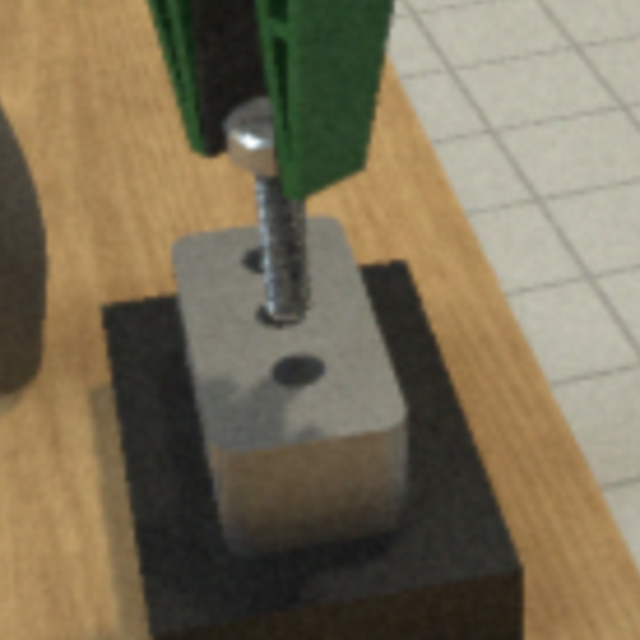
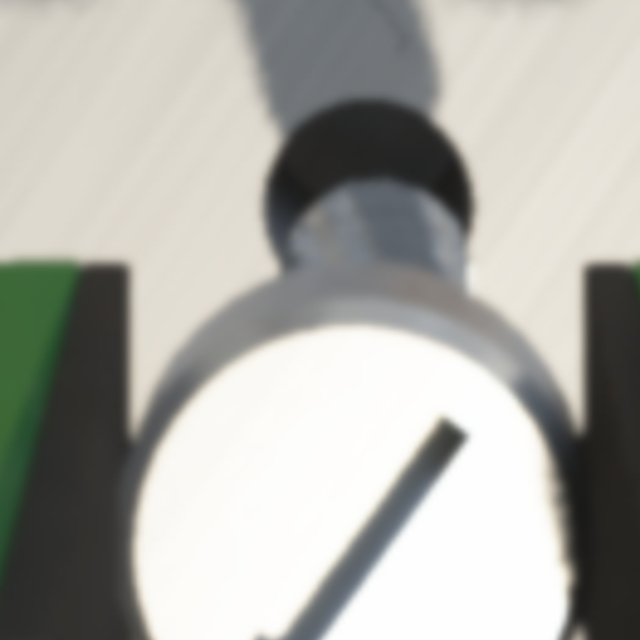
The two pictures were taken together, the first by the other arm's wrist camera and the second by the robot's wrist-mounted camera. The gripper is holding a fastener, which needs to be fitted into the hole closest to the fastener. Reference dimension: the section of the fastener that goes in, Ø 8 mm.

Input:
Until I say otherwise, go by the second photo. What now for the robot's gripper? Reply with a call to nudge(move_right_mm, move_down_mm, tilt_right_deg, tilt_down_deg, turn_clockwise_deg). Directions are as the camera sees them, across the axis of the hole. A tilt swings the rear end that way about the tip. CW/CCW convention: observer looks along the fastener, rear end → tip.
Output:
nudge(-0.4, 0.0, 1, 0, 0)
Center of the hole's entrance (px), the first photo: (298, 370)
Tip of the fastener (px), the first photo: (290, 307)
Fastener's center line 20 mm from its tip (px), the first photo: (281, 205)
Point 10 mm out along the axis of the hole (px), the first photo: (293, 322)
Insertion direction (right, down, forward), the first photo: [0.03, 0.76, 0.65]
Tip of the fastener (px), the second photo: (377, 274)
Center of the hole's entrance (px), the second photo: (368, 206)
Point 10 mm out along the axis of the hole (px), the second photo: (368, 259)
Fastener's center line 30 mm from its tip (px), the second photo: (358, 494)
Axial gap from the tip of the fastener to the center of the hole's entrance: 13 mm
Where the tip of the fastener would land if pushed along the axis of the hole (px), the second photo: (376, 205)
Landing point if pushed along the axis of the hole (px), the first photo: (296, 370)
